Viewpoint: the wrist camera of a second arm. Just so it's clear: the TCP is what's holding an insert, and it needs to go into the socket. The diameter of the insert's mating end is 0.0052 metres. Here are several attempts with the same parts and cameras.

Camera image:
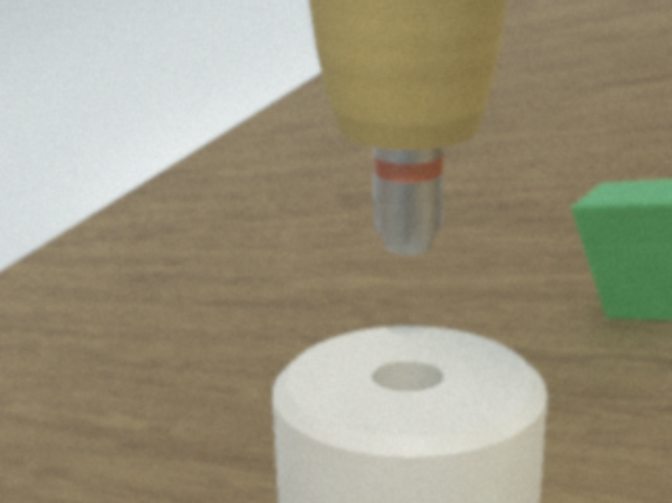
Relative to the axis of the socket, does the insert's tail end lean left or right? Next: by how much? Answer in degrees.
0°
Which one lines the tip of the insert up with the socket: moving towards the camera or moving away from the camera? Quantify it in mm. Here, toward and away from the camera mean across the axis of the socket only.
0 mm
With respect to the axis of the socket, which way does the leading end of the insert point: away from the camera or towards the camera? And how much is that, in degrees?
0°
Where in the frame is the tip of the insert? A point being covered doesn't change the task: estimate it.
x=408, y=247

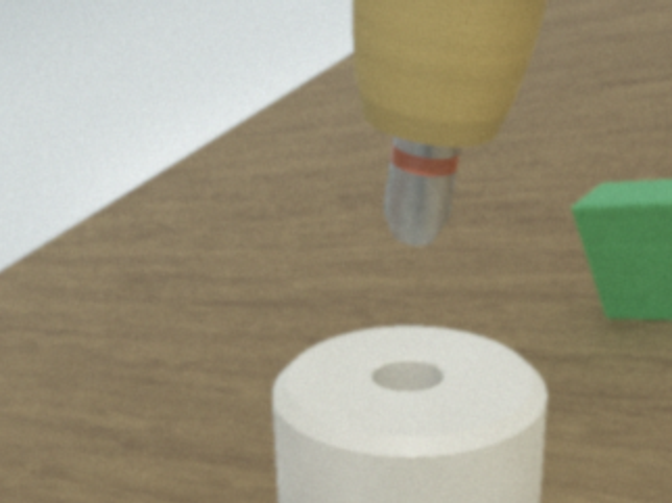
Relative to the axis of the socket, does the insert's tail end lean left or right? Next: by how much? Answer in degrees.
Right, 8°
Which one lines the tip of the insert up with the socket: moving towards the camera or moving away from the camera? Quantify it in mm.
Towards, 3 mm
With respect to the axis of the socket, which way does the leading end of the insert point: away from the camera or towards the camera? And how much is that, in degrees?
Away, 1°
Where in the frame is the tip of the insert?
x=413, y=236

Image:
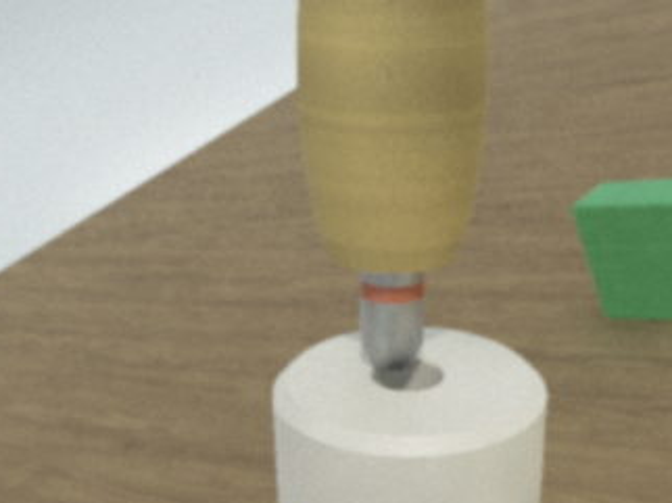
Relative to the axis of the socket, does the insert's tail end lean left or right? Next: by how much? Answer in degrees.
0°
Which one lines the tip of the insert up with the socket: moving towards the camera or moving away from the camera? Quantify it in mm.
Towards, 1 mm
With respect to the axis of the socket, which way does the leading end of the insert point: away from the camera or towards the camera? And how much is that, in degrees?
Towards, 5°
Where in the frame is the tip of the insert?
x=391, y=363

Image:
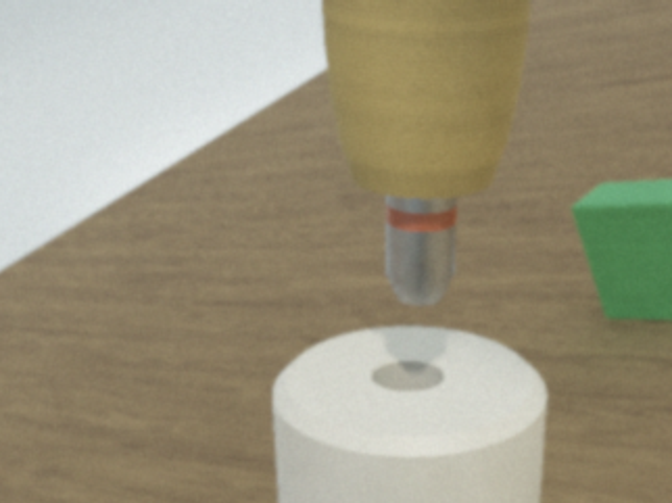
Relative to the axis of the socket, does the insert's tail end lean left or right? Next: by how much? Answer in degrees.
Right, 1°
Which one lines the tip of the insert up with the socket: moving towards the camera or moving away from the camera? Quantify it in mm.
Away, 4 mm
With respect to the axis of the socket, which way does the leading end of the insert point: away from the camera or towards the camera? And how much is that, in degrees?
Towards, 2°
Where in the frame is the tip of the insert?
x=419, y=297

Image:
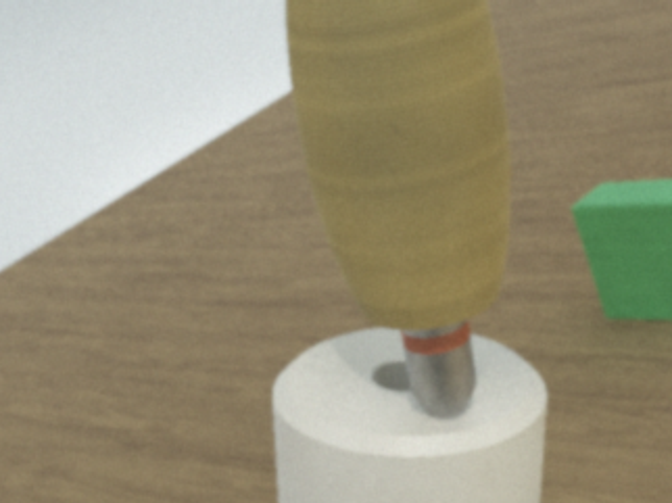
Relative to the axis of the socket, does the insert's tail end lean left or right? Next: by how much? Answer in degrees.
Left, 9°
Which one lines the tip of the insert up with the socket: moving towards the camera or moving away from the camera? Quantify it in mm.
Away, 7 mm
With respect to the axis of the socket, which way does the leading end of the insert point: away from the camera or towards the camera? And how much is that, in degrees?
Away, 1°
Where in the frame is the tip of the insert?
x=447, y=407

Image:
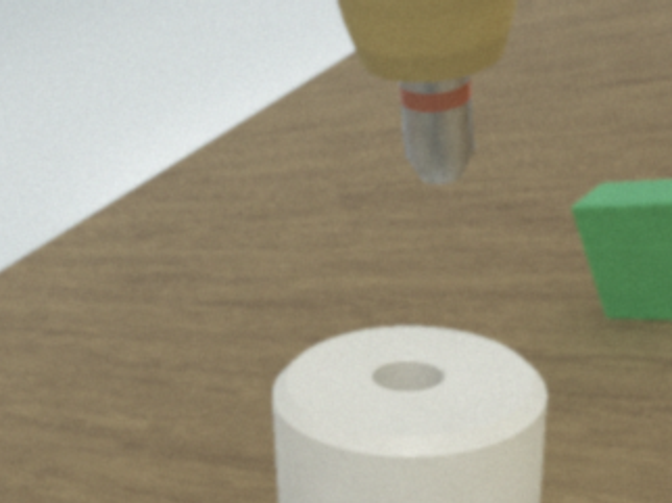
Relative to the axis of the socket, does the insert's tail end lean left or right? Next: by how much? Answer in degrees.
Left, 5°
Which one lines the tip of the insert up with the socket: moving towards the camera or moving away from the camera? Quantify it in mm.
Towards, 1 mm
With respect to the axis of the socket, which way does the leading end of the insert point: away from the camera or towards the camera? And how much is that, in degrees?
Away, 7°
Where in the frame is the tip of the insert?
x=441, y=174

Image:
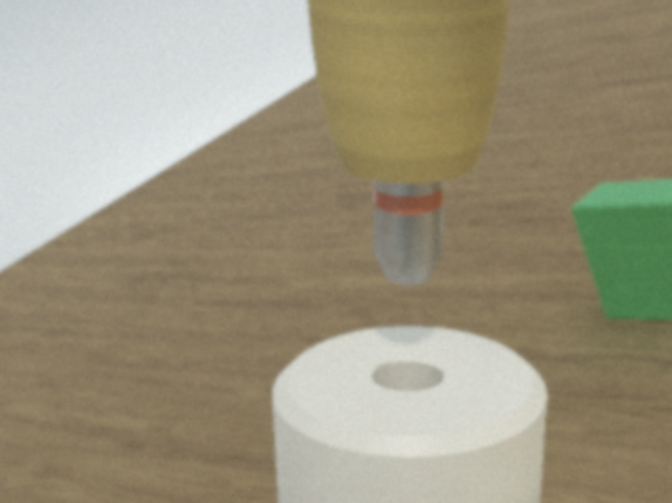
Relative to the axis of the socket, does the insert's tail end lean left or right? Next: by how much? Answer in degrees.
0°
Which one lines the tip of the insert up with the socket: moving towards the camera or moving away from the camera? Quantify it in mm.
0 mm
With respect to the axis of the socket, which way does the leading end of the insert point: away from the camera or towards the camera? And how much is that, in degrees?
0°
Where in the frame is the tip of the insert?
x=408, y=276

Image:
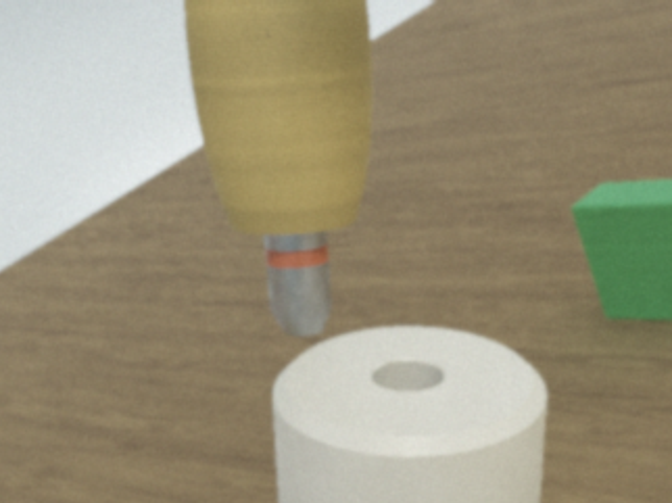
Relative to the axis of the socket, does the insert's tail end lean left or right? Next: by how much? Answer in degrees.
Left, 3°
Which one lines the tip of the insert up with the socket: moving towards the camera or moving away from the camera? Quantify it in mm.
Towards, 7 mm
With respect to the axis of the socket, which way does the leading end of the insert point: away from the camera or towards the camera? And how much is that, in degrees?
Towards, 10°
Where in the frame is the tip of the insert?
x=303, y=331
